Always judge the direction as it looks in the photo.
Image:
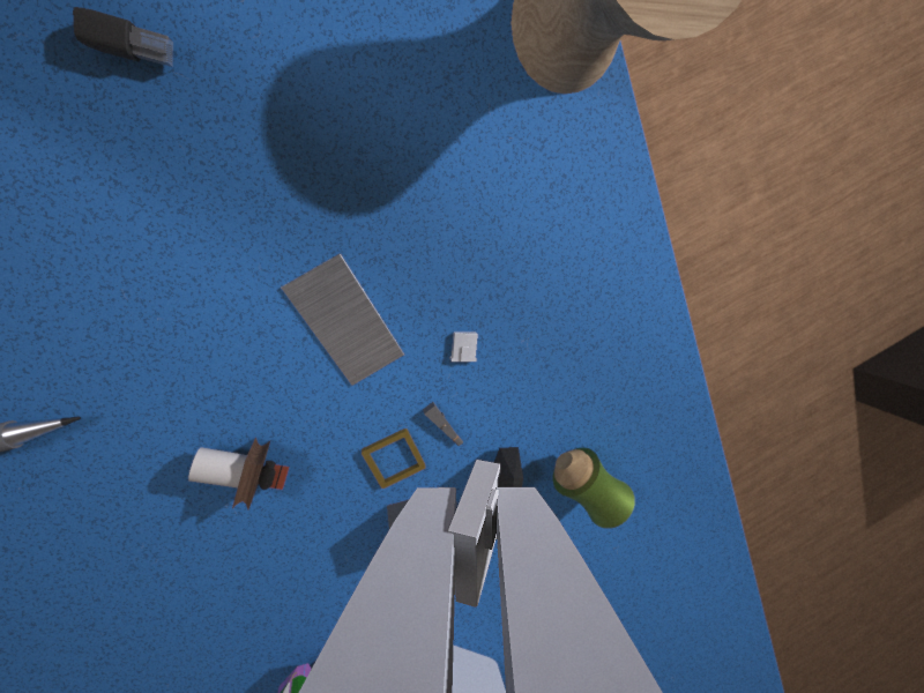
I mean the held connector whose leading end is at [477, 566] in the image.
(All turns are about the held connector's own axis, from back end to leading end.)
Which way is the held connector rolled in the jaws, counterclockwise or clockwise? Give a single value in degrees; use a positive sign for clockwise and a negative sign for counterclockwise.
+16
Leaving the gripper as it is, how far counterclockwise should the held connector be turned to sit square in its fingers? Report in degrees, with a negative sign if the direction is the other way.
+16
